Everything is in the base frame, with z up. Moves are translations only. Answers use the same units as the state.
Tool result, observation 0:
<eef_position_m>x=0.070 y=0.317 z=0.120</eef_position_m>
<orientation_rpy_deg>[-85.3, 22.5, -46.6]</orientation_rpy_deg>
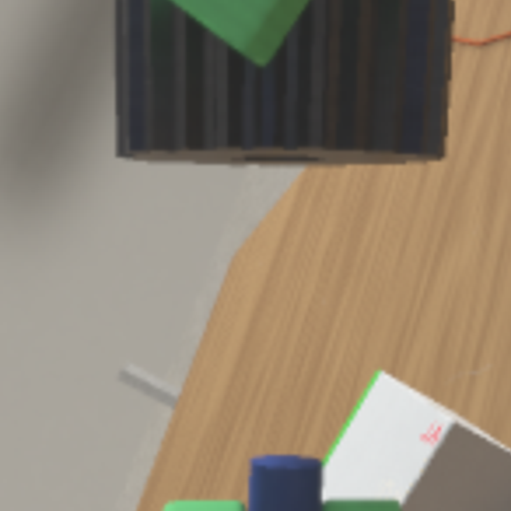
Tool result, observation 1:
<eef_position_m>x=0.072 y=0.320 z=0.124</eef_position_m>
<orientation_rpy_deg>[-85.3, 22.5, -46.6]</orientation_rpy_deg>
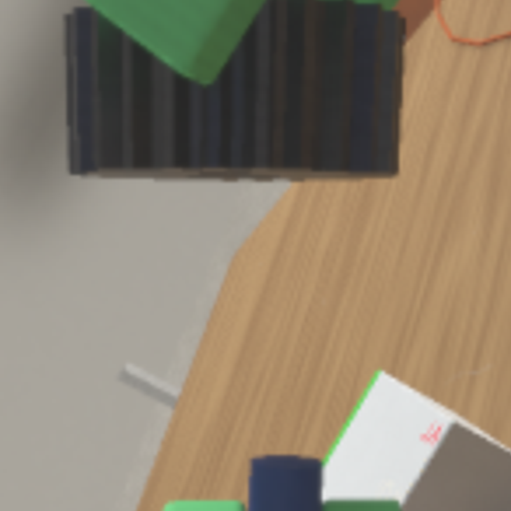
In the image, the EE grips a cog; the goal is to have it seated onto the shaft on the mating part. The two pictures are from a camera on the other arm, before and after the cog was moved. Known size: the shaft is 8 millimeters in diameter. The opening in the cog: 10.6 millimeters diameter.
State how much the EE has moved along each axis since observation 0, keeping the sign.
x=0.002 y=0.003 z=0.004

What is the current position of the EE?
x=0.072 y=0.320 z=0.124
